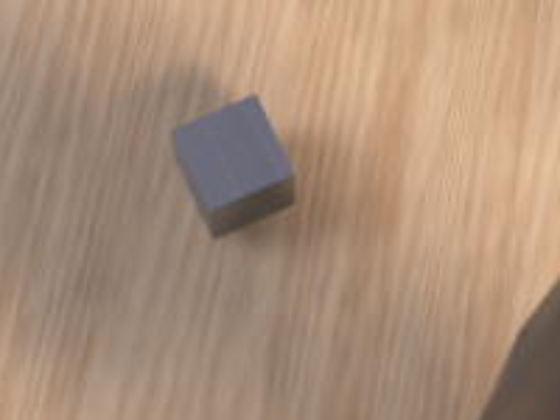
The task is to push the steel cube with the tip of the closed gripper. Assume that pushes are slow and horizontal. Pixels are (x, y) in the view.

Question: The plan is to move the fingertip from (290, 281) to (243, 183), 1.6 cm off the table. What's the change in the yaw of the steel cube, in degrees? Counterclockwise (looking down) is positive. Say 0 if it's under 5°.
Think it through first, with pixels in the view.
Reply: In the view, it goes mostly up.
The center of mass is at (233, 167). Projected to the push's height, it's at (233, 162).
The push's line passes through the center of mass.
Pushing up, through the center of mass, slides it with almost no turn.
Answer: 0
